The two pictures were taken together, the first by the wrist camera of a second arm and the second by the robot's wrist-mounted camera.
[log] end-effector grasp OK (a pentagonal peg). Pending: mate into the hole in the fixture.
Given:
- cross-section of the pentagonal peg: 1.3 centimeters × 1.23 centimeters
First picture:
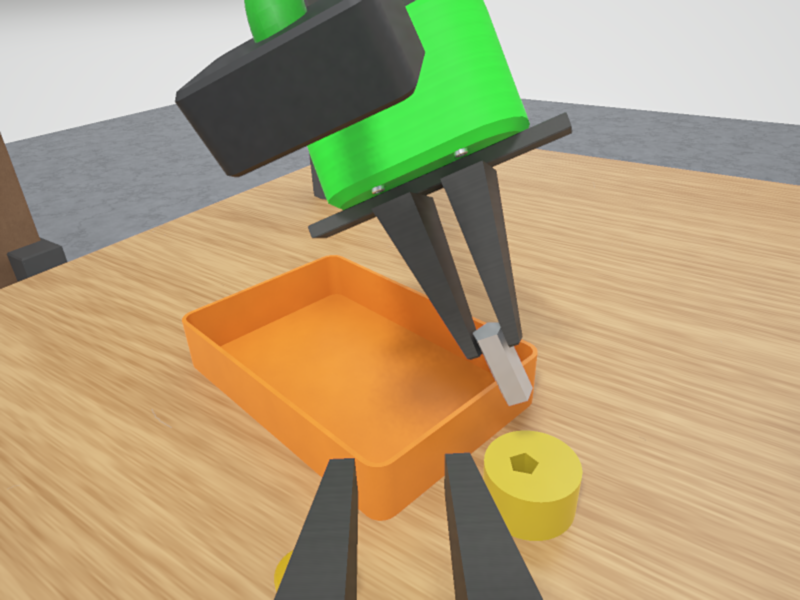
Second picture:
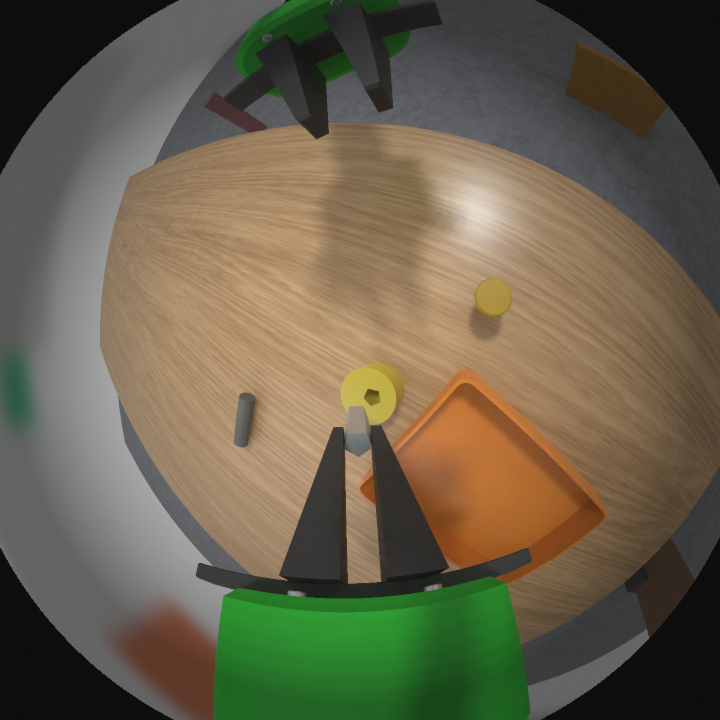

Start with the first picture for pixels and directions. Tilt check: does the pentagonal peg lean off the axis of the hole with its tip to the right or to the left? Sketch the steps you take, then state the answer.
Tip at (517, 395)
30 mm back along its center line: (490, 337)
If it were straight, that would be at (523, 335)
The difference has a component of 32.6 px to the left
At about 2.58 px/mm, that's 32.6 / 2.58 = 12.6 mm
Its back end leans asin(12.6 / 30) = 25° that way, so its tip points to the right
=> Right
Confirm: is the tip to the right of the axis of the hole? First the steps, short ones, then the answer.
Tip at (517, 395), hole at (523, 463)
Gap along the axis ≈ 39.3 mm
Pushed straight in, it lands at (511, 463)
Its miss has a component of 11.9 px to the left
Scale that way ≈ 2.28 px/mm
Offset = 11.9 / 2.28 = 5.2 mm
=> No
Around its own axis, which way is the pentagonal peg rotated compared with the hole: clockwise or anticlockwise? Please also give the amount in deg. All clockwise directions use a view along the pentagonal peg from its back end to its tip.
Anticlockwise, 9°
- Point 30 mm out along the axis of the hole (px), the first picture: (529, 412)
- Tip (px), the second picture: (356, 415)
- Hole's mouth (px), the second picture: (372, 397)
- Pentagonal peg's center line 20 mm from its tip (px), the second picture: (357, 431)
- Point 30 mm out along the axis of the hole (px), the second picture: (354, 410)
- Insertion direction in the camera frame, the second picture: [0.40, -0.13, 0.91]
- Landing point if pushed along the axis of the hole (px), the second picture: (379, 397)
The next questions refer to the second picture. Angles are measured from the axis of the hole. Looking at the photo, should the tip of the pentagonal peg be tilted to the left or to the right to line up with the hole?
To the right.
